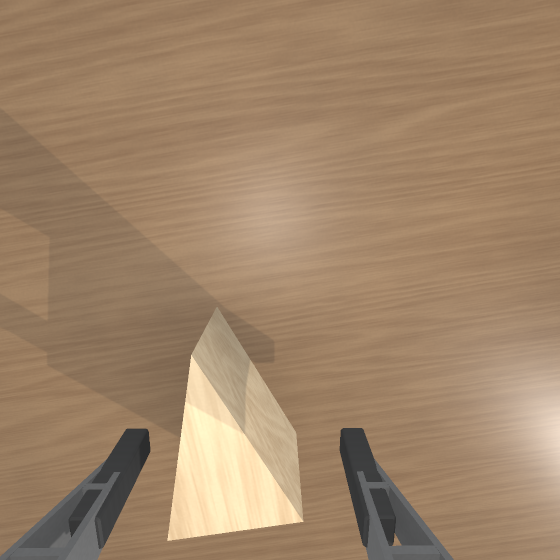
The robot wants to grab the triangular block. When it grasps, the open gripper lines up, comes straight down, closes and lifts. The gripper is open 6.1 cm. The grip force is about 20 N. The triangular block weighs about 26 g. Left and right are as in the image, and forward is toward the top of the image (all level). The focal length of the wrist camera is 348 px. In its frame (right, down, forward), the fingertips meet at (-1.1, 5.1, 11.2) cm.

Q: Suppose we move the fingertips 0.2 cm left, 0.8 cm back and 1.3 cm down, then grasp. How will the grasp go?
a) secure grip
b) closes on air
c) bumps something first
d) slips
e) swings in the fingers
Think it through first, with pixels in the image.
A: Open fingertips: (157, 435) and (326, 435)
Their height above the table: 0.9 cm
Way in: clear.
The fingers overlap it by 2.9 cm from their tips.
Width at the pads: 3.5 cm
Once gripped, the pads press on it about 20° from head-on.
Weight: about 26 g
Center of mass: (230, 431), 1.0 cm horizontally from the middle of where it's gripped
The pads can hold that.
Answer: a

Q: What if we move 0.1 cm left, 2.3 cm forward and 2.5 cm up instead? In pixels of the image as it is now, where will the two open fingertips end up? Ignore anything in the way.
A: (101, 429) and (359, 428)

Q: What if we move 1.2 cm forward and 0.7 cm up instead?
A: (137, 420) and (345, 420)
